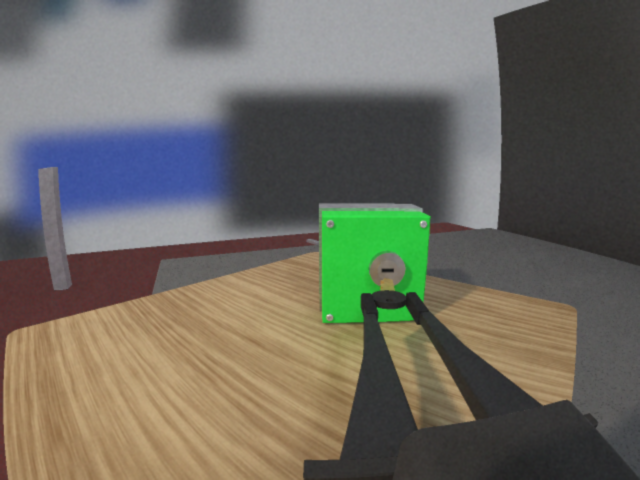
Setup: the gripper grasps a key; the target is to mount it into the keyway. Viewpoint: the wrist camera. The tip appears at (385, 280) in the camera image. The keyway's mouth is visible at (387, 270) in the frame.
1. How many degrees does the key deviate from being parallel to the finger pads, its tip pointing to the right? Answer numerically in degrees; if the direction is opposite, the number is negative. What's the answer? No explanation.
8
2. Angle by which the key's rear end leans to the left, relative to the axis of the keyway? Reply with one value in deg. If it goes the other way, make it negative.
8
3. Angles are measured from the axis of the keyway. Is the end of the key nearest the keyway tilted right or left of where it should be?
right
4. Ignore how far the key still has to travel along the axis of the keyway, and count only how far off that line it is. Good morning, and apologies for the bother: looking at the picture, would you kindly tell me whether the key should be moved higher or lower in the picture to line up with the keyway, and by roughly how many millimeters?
Higher, by 3.6 mm
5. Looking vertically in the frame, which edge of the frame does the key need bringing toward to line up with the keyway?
The top edge
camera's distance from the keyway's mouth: 23.4 cm
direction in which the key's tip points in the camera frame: [0.14, -0.20, 0.97]
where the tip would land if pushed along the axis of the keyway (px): (383, 275)
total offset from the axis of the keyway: 4.8 mm
